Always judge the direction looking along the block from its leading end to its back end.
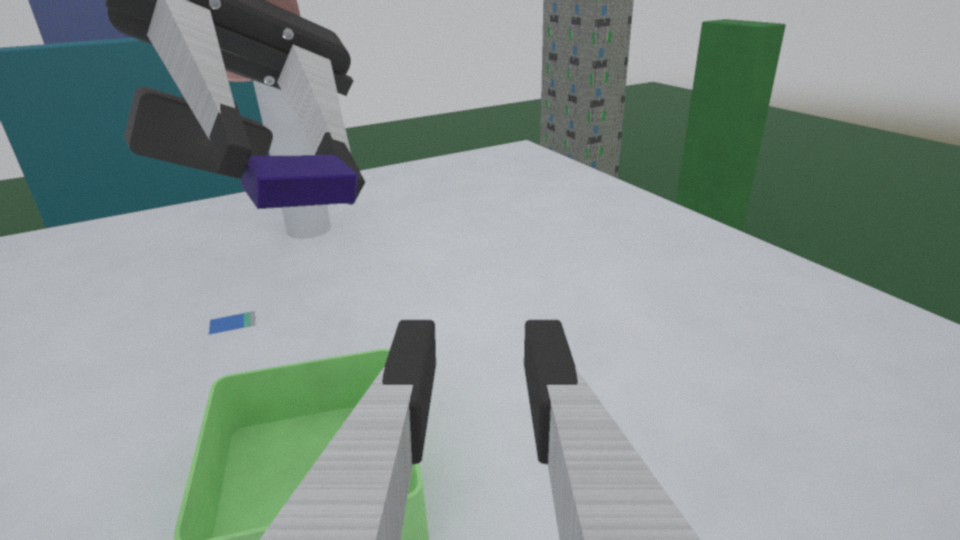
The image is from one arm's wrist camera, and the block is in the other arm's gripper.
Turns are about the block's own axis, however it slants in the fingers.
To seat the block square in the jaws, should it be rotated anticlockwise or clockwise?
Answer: clockwise
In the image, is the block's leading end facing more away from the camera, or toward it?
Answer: toward
